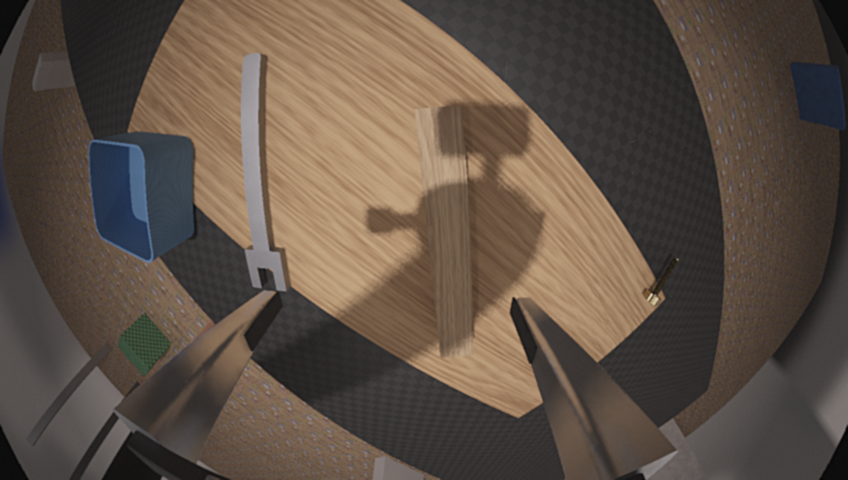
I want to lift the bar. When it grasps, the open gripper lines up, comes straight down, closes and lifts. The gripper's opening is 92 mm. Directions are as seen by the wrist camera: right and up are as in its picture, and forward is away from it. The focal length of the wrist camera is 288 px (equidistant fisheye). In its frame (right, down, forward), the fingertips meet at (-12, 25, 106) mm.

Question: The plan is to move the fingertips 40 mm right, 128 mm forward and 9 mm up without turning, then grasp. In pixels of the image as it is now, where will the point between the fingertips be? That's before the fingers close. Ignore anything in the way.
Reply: (457, 258)

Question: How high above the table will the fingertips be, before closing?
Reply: 16 mm

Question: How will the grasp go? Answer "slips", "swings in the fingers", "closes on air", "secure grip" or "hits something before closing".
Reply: secure grip
